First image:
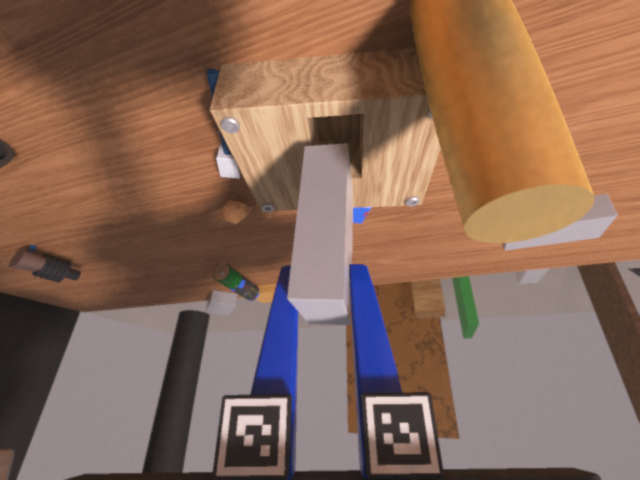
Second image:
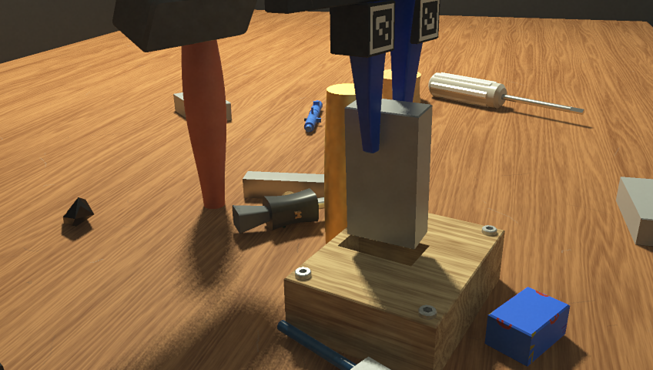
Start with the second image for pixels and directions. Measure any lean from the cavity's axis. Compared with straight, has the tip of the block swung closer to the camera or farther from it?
farther

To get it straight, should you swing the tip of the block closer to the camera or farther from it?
closer

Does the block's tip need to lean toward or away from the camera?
It needs to lean toward the camera.

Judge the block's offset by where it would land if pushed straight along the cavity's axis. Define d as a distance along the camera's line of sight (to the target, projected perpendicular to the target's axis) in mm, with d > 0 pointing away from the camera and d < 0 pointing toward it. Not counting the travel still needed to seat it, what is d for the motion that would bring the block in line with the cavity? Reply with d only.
3.5

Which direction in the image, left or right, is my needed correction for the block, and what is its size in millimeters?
Left, 1.5 mm

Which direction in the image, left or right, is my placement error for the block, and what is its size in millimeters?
Right, 1.5 mm

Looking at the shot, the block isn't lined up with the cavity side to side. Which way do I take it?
Left

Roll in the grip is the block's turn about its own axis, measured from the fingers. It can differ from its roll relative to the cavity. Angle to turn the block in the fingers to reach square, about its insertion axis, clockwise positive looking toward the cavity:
+8.0°

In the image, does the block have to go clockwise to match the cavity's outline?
Yes.

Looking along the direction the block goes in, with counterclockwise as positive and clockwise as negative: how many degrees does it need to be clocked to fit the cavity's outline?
-3.2°
